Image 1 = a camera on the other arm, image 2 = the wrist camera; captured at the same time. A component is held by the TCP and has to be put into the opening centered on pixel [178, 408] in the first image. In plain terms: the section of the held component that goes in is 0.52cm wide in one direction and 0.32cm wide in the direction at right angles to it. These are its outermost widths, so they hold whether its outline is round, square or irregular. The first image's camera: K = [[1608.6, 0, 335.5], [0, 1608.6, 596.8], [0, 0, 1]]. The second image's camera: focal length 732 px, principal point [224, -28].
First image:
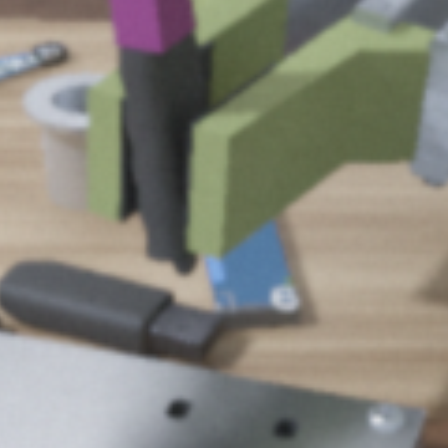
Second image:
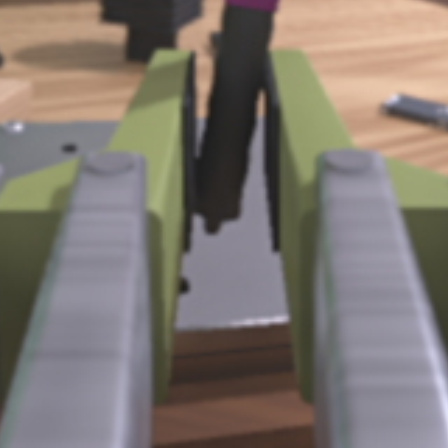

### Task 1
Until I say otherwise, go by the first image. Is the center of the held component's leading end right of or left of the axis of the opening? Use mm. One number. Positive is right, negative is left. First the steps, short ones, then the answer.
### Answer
Tip at [187, 271], opening at [178, 408]
Gap along the axis ≈ 17.8 mm
Pushed straight in, it lands at [189, 363]
Its miss has a component of 11.7 px right
Scale that way ≈ 6.08 px/mm
Offset = 11.7 / 6.08 = 1.9 mm
Final answer: 1.9

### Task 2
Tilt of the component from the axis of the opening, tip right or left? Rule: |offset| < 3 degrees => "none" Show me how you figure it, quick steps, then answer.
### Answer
Tip at [187, 271]
30 mm back along its center line: [163, 91]
If it were straight, that would be at [182, 94]
The difference has a component of 19.2 px left
At about 6.76 px/mm, that's 19.2 / 6.76 = 2.8 mm
Its tail end leans asin(2.8 / 30) = 5° that way, so its tip points right
Final answer: Right

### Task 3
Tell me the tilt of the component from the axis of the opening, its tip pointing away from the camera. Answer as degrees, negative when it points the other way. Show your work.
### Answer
Tip at [187, 271]
30 mm back along its center line: [163, 91]
If it were straight, that would be at [182, 94]
The difference has a component of 3.8 px farther from the camera
At about 2.98 px/mm, that's 3.8 / 2.98 = 1.3 mm
Its tail end leans asin(1.3 / 30) = 2° that way, so its tip points closer to the camera
Final answer: -2

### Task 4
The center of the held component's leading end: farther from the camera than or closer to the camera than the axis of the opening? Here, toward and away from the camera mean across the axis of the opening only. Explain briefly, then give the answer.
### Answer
The first image: tip at [187, 271], opening at [178, 408]
The second image: tip at [211, 229], opening at [178, 285]
Let g be the gap along the axis, d the offset away from the first image's camera, and s the offset to the right in the first image
s ≈ 1.9 mm
In the first image it looks 21.9 mm out along the axis: 0.81 g + 0.58 d = 21.9
In the second image it looks 8.4 mm out along the axis: 0.84 g - 0.47 d - 0.27 s = 8.4
Solving: g = 17.8 mm, d = 12.9 mm
Final answer: Farther

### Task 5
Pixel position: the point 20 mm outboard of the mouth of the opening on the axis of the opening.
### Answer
[175, 302]

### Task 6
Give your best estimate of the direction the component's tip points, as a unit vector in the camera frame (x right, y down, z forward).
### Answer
[0.06, 0.76, 0.65]

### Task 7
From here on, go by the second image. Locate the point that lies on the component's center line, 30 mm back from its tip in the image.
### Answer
[241, 53]

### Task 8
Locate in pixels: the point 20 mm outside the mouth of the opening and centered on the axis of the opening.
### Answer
[184, 182]

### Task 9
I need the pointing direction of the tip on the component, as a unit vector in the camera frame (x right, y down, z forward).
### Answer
[-0.16, 0.98, 0.15]

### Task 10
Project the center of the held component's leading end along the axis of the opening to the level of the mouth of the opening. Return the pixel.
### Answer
[205, 328]
